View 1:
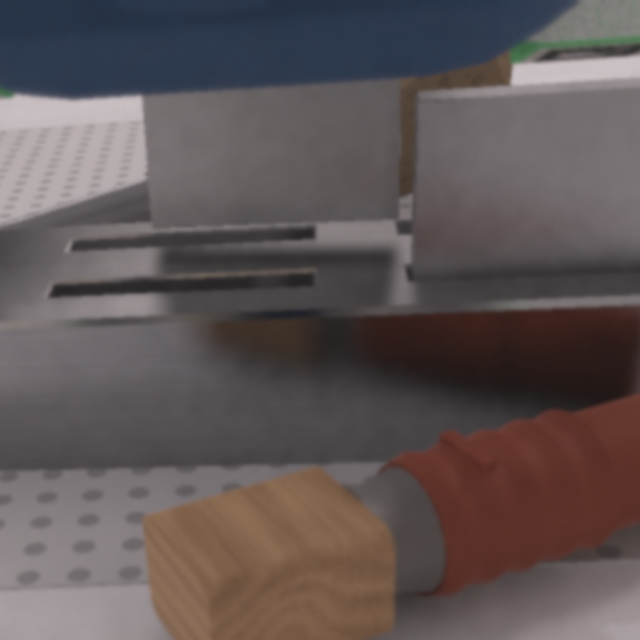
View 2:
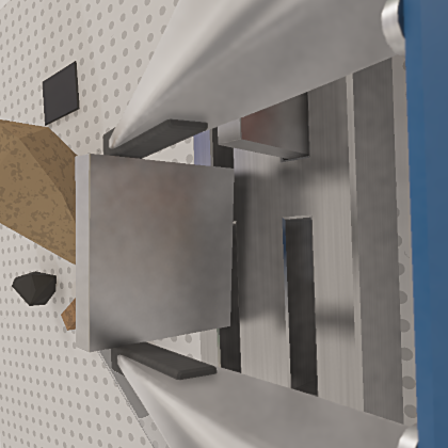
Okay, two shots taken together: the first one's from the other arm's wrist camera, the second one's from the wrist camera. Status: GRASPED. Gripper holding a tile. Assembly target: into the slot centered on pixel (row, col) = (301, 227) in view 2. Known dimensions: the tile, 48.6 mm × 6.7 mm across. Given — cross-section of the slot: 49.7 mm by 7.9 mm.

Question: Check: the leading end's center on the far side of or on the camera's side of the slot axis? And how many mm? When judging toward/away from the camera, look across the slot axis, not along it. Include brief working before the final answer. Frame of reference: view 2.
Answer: View 2: leading end at [224, 247], slot at [227, 301]
View 1: leading end at [274, 220], slot at [190, 238]
Let g be the gap along the axis, d the offset away from view 2's camera, and s the offset downward in view 2
s ≈ -17.0 mm
In view 2 it looks -2.3 mm out along the axis: 0.59 g + 0.8 d + 0.07 s = -2.3
In view 1 it looks 2.1 mm out along the axis: 0.95 g + 0.32 d = 2.1
Solving: g = 3.6 mm, d = -4.0 mm
=> Camera's side, 4.0 mm

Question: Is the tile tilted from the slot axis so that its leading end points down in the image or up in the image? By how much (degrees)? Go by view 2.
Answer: 0°

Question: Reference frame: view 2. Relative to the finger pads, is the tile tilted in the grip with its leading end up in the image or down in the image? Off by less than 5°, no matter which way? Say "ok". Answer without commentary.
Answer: ok

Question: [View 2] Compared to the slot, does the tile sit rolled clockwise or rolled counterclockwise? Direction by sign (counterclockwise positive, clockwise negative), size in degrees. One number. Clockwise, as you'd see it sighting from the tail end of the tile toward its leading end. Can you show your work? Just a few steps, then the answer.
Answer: Across its leading end, its midline runs from [222, 324] to [226, 169]
Matched to the slot, that would run from [227, 324] to [221, 170]
So it's rolled about 5° clockwise
=> -5

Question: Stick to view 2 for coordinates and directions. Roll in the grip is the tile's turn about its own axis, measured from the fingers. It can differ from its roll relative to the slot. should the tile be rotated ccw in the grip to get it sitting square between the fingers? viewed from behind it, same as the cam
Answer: yes

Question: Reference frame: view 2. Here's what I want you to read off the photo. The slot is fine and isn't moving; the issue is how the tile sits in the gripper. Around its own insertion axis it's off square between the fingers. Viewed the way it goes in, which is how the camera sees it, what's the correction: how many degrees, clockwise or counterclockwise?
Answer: 5 degrees counterclockwise

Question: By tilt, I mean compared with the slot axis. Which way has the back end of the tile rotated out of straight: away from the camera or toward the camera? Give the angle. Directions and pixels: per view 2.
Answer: Away from the camera, 6°
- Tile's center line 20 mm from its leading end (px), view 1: [270, 115]
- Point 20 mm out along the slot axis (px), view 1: [183, 139]
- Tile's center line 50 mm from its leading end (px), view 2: [88, 253]
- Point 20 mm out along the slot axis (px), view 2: [186, 307]
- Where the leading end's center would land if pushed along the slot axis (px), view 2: [231, 247]
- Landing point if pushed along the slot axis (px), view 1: [275, 237]

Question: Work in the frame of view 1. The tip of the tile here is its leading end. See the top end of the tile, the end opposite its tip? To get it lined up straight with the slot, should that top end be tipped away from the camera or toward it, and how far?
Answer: Toward the camera, 6 degrees.

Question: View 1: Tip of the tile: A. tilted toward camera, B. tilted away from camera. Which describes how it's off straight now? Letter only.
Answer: A
